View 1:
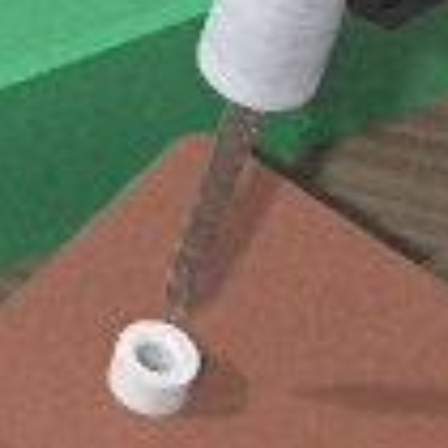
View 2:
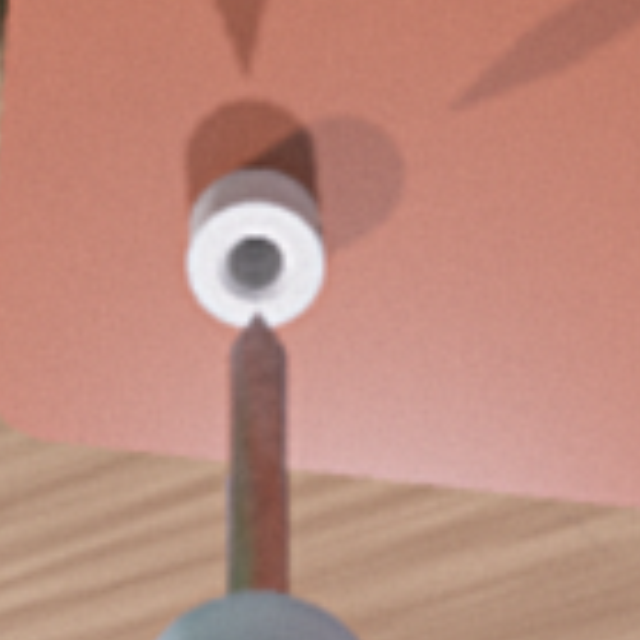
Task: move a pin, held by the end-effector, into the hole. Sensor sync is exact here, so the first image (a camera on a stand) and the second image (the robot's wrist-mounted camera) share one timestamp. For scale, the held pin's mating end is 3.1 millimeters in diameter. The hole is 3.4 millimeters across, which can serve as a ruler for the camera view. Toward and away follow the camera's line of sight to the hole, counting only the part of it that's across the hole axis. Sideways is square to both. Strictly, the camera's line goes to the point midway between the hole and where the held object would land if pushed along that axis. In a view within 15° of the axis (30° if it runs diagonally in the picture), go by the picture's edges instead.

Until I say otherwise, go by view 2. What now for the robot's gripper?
It's lined up and straight, so push it straight in.
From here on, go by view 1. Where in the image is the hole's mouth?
(158, 353)
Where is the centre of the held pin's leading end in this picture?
(172, 317)
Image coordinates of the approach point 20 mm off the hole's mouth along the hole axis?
(206, 213)
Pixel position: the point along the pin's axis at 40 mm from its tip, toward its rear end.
(275, 16)
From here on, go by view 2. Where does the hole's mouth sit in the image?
(255, 266)
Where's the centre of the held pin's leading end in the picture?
(257, 313)
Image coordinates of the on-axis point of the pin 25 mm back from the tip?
(257, 572)
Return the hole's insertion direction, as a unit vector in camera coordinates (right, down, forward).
[0.00, -0.66, 0.75]
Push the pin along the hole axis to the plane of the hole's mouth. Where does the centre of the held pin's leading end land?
(257, 266)
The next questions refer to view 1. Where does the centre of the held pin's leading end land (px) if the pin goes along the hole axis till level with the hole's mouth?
(159, 354)
